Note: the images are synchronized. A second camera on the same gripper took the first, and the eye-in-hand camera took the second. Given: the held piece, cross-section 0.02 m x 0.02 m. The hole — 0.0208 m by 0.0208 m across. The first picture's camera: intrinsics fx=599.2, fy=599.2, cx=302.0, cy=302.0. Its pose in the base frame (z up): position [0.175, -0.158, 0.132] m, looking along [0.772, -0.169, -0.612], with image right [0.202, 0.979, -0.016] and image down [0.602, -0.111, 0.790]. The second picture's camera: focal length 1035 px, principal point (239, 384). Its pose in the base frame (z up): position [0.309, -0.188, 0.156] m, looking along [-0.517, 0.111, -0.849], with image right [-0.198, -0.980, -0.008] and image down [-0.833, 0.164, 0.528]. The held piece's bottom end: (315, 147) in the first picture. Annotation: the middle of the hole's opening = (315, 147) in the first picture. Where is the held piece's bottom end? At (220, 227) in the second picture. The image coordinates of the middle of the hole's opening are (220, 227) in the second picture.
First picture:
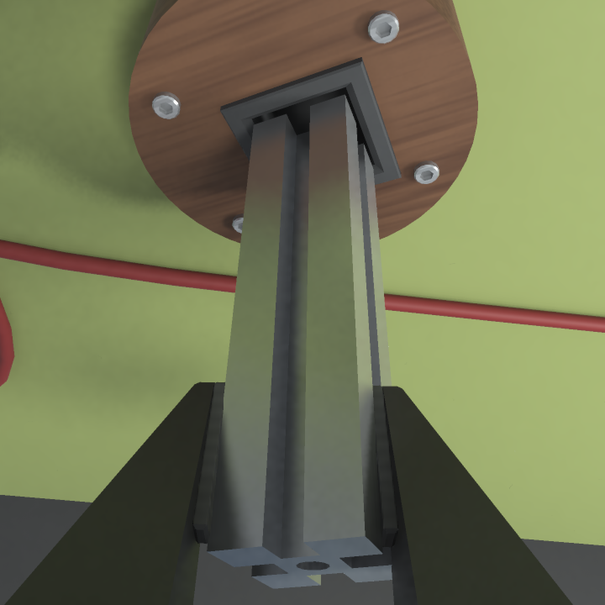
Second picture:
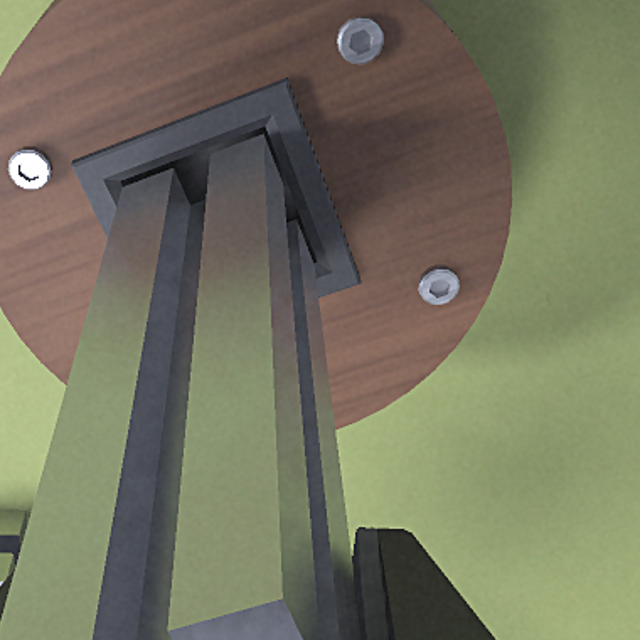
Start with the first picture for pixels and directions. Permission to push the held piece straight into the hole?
Yes. It's lined up and straight, so push it straight in.

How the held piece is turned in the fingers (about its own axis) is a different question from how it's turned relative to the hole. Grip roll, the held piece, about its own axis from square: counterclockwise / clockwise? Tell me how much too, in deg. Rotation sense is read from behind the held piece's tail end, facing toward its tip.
Counterclockwise, 22°

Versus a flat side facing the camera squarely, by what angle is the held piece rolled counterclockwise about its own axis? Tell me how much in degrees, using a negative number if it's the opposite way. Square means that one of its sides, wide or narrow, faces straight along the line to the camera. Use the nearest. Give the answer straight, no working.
21
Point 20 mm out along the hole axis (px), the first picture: (315, 211)
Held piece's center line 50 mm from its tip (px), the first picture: (314, 340)
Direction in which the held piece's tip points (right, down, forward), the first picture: [0.02, -0.79, 0.61]
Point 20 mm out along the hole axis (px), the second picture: (216, 294)
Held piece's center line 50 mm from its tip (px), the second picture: (208, 438)
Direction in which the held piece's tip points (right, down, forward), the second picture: [0.01, -0.53, 0.85]
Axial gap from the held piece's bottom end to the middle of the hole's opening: 0 mm
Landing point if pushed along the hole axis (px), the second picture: (220, 226)
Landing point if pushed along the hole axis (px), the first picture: (315, 147)

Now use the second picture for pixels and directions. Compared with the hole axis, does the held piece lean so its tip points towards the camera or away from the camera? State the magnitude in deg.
0°
